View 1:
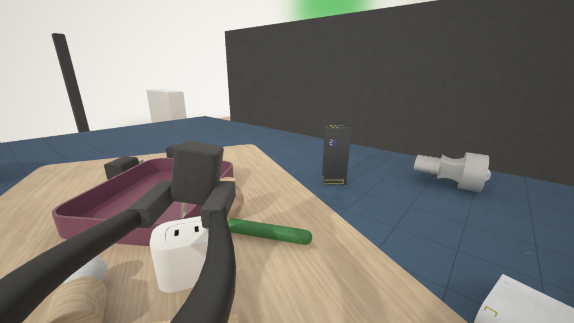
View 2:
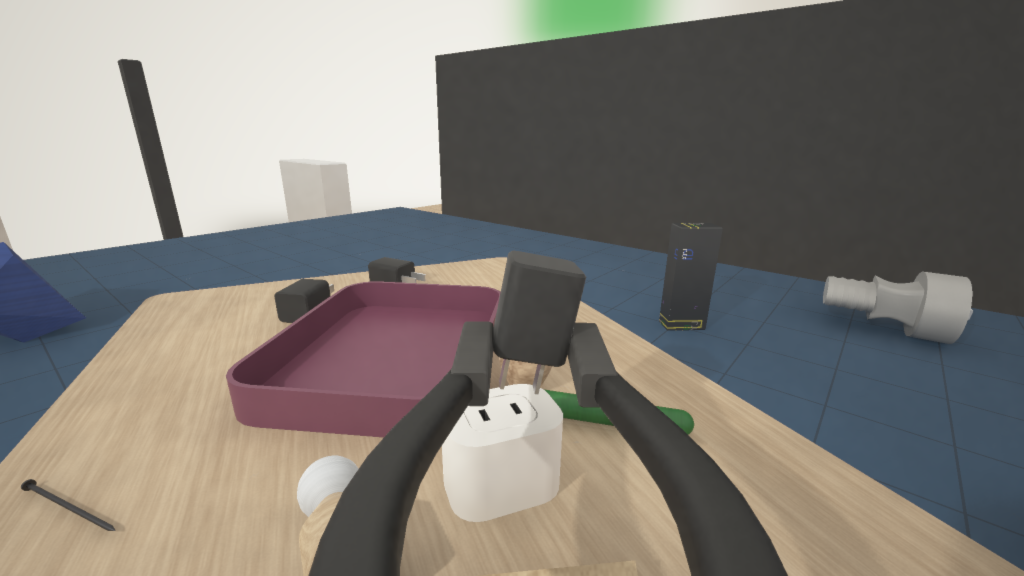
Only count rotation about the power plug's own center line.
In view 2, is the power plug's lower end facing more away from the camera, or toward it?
away
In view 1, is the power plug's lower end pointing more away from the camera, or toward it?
away
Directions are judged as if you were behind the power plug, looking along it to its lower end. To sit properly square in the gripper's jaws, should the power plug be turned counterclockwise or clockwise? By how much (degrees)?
clockwise, 4.2 degrees
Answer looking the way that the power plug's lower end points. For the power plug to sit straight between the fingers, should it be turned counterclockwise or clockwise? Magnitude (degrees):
clockwise, 4.2 degrees
